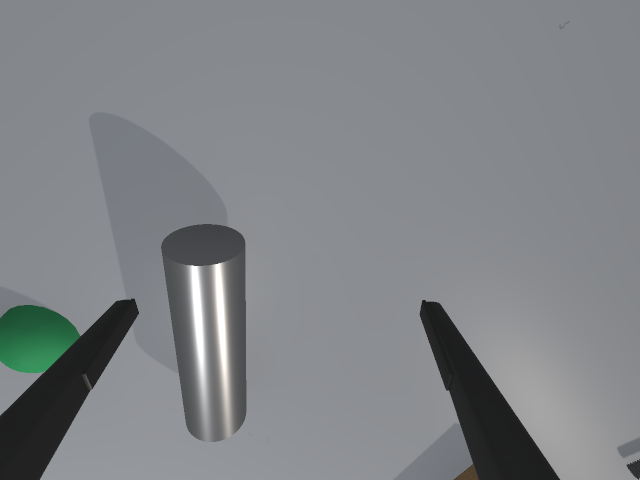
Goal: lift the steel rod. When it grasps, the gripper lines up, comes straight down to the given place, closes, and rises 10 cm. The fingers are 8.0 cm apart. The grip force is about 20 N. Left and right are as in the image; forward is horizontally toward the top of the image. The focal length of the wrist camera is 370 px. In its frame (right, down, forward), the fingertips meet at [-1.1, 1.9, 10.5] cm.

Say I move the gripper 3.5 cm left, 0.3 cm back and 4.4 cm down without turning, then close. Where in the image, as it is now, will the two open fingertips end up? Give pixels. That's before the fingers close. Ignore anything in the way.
[96, 238] and [303, 239]

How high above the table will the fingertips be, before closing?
2.0 cm

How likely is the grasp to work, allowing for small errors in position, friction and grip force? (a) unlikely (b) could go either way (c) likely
a

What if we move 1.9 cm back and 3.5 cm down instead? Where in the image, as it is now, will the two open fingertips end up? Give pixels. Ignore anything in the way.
[187, 284] and [392, 285]
